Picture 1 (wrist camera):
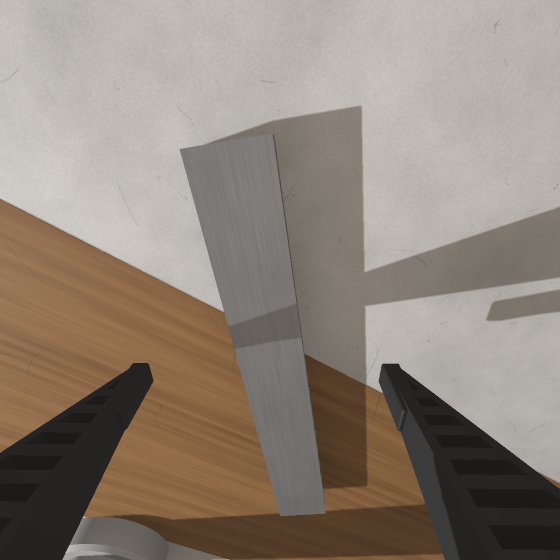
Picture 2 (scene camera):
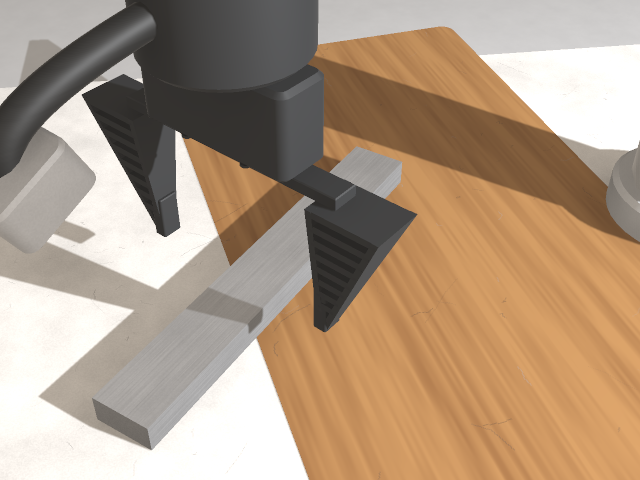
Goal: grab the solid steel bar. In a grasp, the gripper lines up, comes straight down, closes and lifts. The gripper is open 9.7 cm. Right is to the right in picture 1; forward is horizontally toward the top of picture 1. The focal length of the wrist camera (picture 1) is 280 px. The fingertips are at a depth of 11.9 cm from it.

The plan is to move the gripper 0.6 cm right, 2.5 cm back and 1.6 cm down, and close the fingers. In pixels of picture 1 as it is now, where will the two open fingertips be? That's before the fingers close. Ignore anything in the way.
[186, 385] and [374, 386]

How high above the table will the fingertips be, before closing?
1.1 cm

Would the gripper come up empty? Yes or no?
No
